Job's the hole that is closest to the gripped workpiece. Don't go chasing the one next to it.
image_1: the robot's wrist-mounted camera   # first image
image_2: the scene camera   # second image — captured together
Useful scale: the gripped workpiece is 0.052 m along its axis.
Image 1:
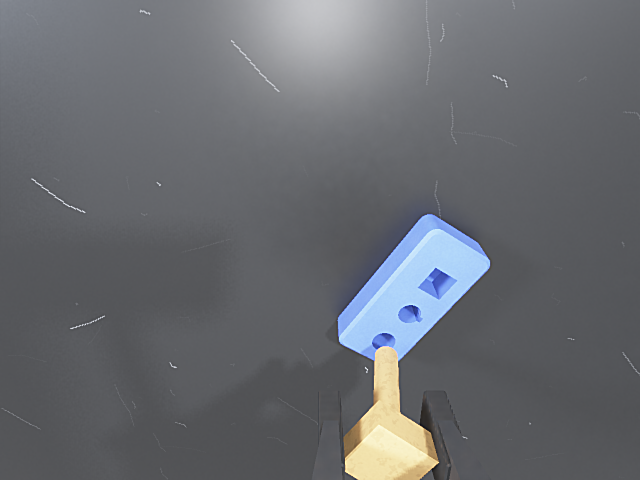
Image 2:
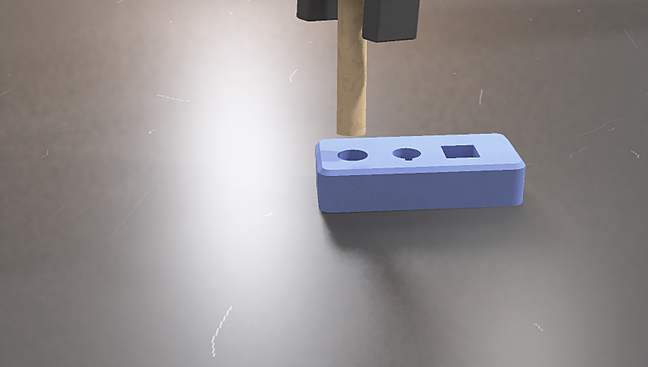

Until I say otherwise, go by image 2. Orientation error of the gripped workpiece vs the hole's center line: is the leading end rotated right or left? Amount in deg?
Left, 1.0°

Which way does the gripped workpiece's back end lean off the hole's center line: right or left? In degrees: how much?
Right, 1.0°

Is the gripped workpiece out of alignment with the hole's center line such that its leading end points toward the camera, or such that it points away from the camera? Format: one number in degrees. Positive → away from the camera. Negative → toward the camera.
-10.9

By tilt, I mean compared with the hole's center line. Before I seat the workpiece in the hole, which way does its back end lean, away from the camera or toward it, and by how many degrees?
Away from the camera, by 10.9 degrees.

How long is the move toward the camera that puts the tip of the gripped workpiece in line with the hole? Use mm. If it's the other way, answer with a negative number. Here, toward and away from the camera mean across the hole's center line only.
-0.4

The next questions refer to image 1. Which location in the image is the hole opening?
(383, 342)

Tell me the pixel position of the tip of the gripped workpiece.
(386, 355)

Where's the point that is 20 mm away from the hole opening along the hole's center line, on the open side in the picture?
(391, 379)

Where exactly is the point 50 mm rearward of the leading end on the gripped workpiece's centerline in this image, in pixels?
(386, 459)

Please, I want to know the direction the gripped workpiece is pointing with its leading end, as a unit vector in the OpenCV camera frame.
[0.14, -0.36, 0.92]

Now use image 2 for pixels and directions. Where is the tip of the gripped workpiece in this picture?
(351, 133)

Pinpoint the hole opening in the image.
(352, 155)

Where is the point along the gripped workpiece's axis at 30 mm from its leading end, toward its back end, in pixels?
(352, 34)

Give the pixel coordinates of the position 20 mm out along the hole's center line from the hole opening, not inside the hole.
(352, 93)

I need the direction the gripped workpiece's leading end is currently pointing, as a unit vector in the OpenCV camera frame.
[-0.01, 0.98, 0.22]

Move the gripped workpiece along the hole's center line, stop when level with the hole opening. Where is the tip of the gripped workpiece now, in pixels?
(351, 155)

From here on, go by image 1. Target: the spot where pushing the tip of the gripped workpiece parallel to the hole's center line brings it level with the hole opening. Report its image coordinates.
(383, 343)

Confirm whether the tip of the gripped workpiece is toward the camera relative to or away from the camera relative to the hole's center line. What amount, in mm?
Away, 0.6 mm

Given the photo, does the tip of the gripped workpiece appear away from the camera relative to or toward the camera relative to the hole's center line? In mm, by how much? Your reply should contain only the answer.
Away, 0.6 mm
